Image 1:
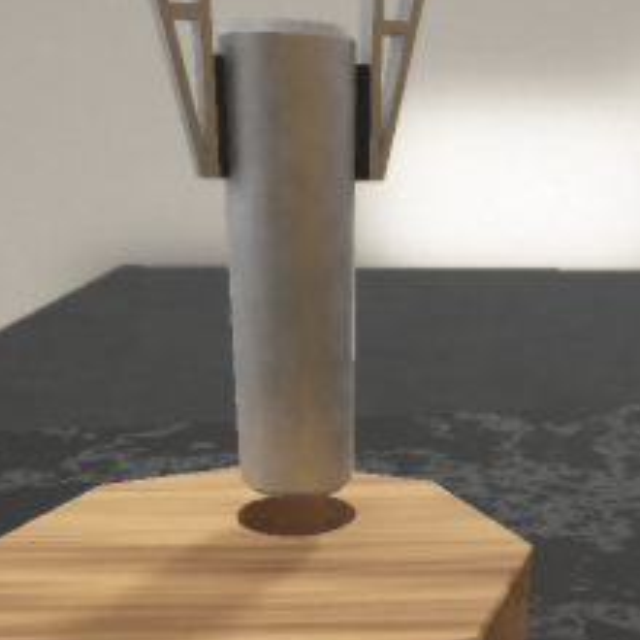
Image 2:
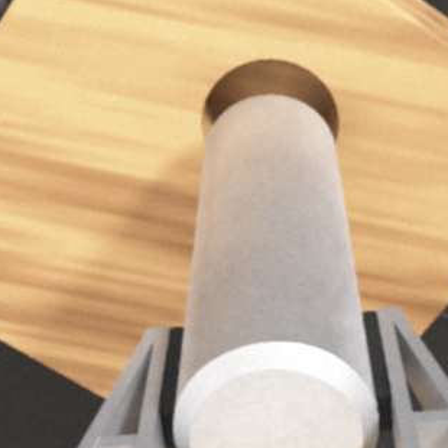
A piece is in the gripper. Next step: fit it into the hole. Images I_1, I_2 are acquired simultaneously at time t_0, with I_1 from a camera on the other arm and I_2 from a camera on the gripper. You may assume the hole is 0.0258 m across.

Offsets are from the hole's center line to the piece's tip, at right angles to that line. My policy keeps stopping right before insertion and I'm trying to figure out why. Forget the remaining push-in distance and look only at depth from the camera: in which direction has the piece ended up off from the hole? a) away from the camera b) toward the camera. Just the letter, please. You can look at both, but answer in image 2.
a
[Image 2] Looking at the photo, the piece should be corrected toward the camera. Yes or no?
Yes
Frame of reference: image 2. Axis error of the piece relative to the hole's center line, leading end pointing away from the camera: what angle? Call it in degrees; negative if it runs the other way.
0
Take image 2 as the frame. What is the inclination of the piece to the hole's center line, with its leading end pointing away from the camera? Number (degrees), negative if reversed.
0
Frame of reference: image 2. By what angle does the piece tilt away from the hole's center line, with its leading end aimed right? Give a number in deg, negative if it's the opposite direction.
-1
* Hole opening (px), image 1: (296, 513)
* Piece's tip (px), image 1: (297, 483)
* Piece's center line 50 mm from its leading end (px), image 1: (291, 223)
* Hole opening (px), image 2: (269, 124)
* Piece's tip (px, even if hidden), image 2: (270, 151)
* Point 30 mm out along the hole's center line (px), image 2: (267, 194)
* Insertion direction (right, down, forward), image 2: [0.02, -0.40, 0.92]
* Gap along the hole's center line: 7.6 mm
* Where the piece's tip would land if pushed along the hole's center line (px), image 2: (270, 135)
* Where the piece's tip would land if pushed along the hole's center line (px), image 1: (298, 517)
